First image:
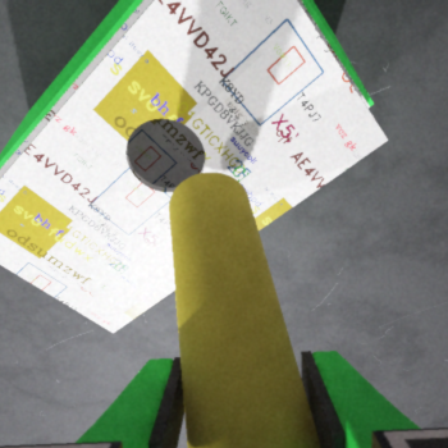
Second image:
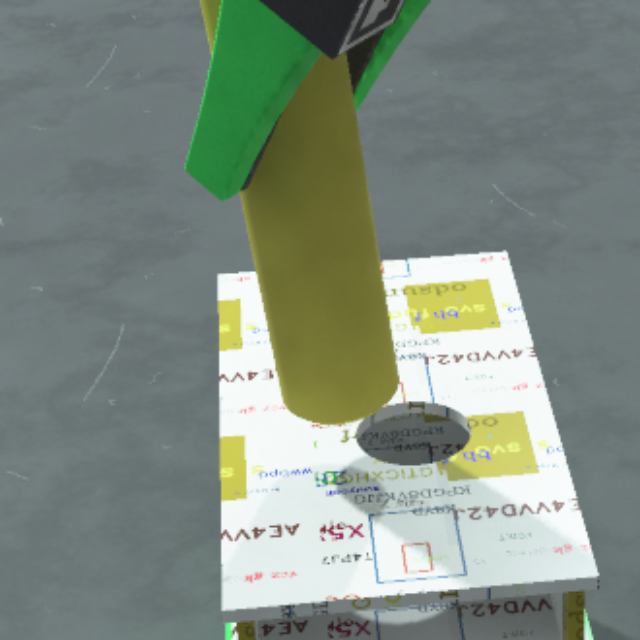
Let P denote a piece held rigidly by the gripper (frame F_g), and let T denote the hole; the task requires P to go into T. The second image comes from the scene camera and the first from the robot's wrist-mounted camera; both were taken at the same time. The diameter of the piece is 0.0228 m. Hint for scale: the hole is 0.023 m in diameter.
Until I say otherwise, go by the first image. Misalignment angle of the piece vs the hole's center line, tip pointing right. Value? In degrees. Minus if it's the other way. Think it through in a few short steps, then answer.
Tip at [208, 204]
50 mm back along its center line: [233, 341]
If it were straight, that would be at [205, 340]
The difference has a component of 28.5 px right
At about 4.78 px/mm, that's 28.5 / 4.78 = 6.0 mm
Its rear end leans asin(6.0 / 50) = 7° that way, so its tip points left
=> -7
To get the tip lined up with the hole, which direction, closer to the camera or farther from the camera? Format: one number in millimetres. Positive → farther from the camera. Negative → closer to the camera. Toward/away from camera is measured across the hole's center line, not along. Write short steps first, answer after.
The first image: tip at [208, 204], hole at [165, 158]
The second image: tip at [342, 394], hole at [413, 432]
Let g be the gap along the axis, d the offset away from the first image's camera, and s the offset to the right in the first image
s ≈ 13.3 mm
In the first image it looks 9.8 mm out along the axis: 0.48 g + 0.87 d - 0.09 s = 9.8
In the second image it looks 8.0 mm out along the axis: 0.84 g + 0.39 d - 0.38 s = 8.0
Solving: g = 13.0 mm, d = 5.5 mm
=> -5.5
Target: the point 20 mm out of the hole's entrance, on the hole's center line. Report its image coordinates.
[159, 195]
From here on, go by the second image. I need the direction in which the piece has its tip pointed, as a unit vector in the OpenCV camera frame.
[0.12, 0.82, 0.56]
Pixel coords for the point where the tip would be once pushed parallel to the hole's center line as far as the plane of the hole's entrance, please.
[345, 451]
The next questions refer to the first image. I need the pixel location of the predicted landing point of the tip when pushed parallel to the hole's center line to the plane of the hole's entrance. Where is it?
[209, 180]
